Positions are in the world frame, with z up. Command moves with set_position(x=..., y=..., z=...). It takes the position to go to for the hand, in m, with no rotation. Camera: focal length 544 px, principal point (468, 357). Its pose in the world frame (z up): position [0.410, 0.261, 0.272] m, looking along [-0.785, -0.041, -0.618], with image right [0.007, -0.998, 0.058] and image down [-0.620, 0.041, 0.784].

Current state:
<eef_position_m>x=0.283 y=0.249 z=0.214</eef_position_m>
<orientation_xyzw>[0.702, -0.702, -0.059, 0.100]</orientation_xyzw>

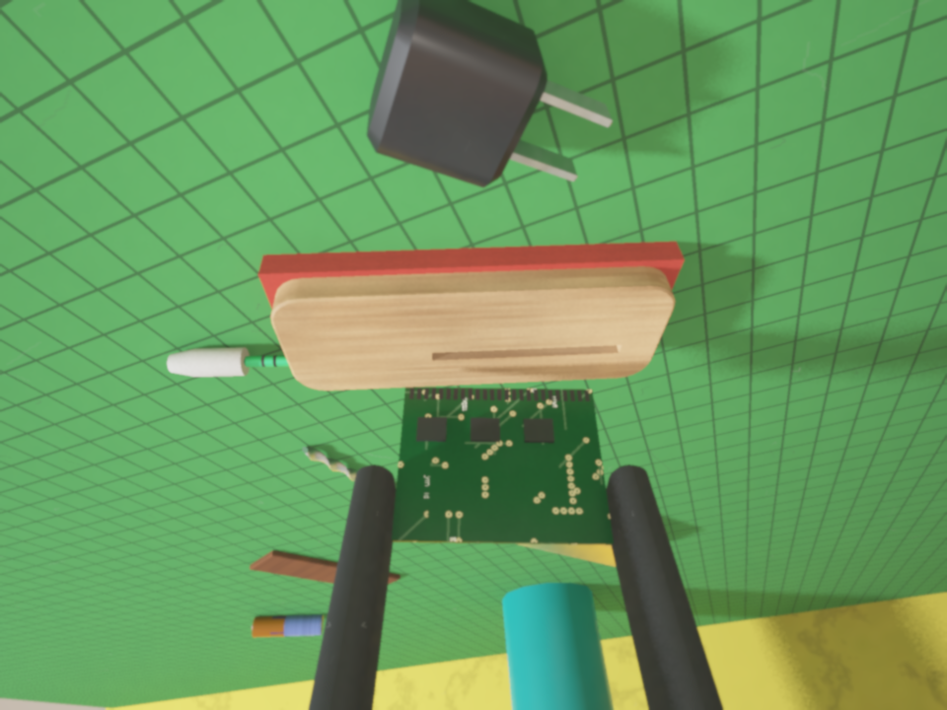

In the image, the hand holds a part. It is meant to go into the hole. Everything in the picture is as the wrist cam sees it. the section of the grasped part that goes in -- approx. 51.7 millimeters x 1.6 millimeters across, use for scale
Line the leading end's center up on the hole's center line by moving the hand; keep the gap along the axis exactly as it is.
set_position(x=0.287, y=0.240, z=0.214)
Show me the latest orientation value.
[0.702, -0.702, -0.059, 0.100]
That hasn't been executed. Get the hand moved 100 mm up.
set_position(x=0.283, y=0.249, z=0.314)
